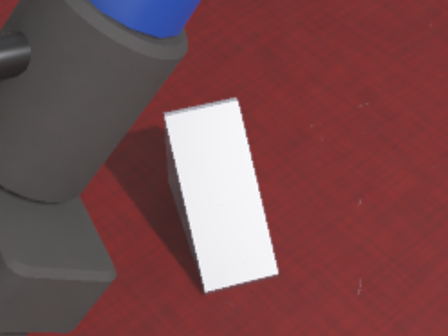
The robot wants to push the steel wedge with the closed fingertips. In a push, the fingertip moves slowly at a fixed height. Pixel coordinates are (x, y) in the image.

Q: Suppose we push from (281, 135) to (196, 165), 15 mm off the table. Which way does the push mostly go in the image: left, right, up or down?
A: left

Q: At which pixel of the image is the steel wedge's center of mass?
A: (214, 189)

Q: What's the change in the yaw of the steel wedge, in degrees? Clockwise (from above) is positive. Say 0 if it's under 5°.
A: -34
